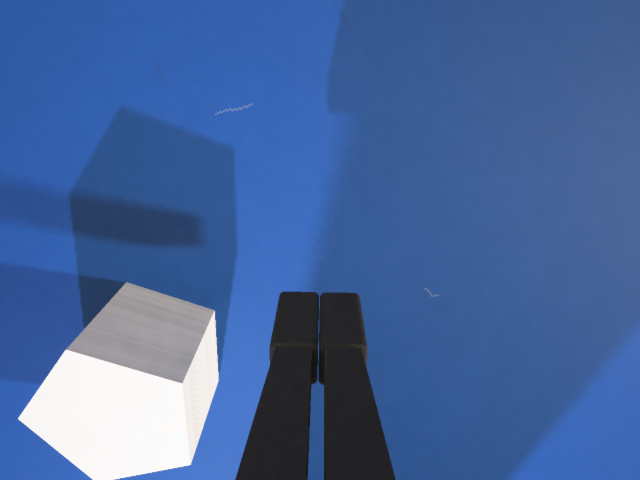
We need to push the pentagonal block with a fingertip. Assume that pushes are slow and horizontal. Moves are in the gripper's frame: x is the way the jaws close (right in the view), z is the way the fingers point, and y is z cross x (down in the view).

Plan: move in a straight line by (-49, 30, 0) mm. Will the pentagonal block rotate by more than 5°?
No.

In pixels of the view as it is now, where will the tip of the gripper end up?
(148, 394)

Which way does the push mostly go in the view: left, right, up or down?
left
